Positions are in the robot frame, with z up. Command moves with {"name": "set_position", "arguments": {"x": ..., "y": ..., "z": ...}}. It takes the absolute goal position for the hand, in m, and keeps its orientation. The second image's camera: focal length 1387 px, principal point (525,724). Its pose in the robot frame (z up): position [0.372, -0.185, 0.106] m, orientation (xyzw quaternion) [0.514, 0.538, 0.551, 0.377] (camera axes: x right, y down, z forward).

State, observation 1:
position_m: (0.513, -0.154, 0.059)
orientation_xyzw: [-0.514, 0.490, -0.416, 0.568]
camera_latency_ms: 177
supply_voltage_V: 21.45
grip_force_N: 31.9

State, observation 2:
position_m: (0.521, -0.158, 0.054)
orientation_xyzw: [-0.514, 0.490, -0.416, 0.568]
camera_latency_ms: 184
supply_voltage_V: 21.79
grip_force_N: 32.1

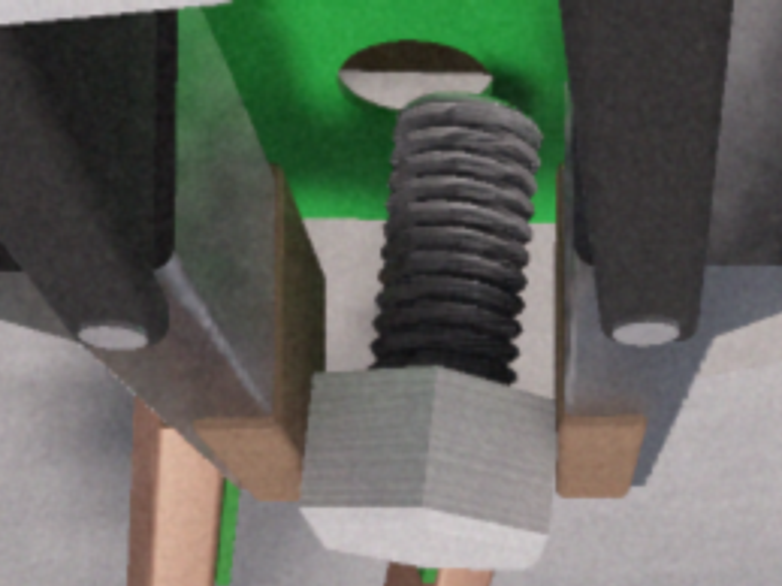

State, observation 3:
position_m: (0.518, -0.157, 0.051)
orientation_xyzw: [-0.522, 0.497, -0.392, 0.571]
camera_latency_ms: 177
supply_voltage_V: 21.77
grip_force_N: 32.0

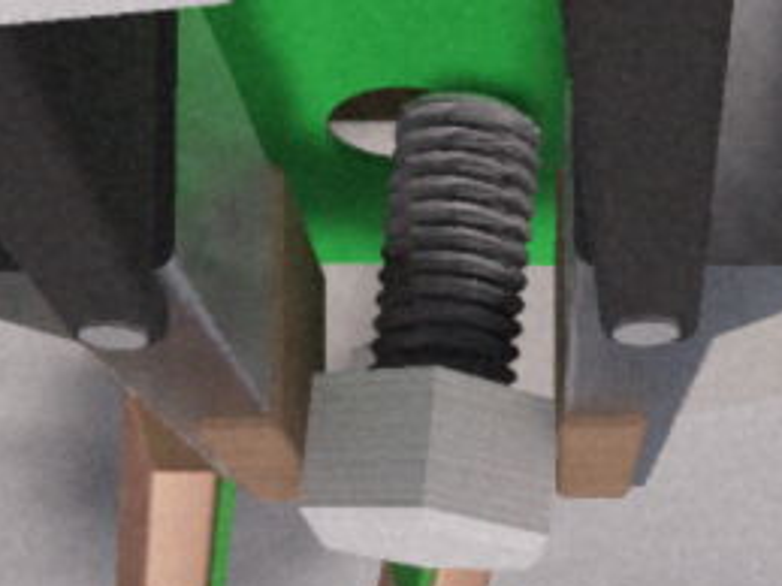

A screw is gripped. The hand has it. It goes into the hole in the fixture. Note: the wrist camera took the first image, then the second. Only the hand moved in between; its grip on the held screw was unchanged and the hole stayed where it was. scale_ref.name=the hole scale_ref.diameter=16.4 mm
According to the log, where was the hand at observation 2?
(0.521, -0.158, 0.054)
